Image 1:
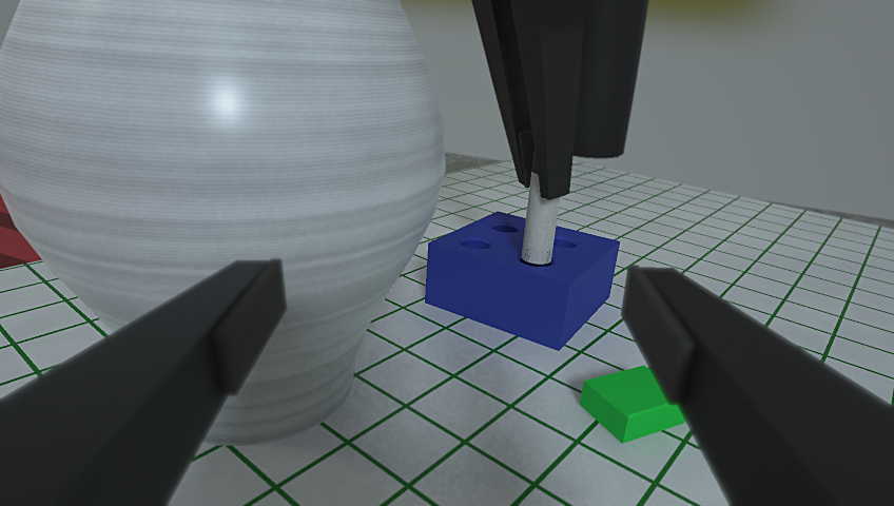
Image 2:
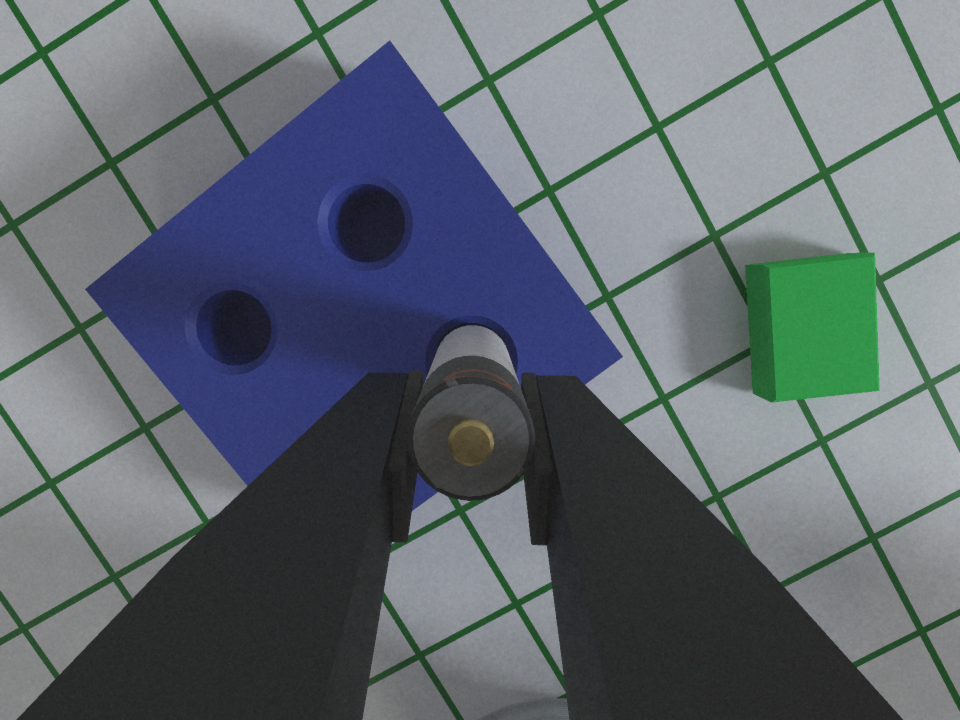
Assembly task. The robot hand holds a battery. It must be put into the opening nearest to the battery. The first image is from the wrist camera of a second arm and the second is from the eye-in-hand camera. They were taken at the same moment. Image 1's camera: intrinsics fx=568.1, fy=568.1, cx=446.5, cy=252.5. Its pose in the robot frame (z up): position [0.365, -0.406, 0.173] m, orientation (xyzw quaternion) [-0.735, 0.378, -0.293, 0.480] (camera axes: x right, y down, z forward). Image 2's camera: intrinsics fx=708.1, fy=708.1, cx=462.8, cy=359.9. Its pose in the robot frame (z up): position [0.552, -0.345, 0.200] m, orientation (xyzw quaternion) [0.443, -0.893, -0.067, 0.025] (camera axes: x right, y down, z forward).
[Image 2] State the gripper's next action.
It's lined up and straight, so push it straight in.
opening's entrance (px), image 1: (535, 259)
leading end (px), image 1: (536, 259)
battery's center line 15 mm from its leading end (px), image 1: (541, 218)
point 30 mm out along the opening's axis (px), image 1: (546, 176)
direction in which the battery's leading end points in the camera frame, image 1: [-0.06, 0.93, 0.37]
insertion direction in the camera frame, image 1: [-0.07, 0.93, 0.37]
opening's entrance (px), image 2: (471, 361)
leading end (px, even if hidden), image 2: (472, 361)
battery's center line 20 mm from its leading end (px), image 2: (471, 387)
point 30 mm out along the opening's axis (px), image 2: (470, 404)
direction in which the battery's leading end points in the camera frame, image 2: [0.02, -0.14, 0.99]
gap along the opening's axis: 0 mm
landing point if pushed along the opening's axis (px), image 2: (472, 361)
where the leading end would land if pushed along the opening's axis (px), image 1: (536, 259)
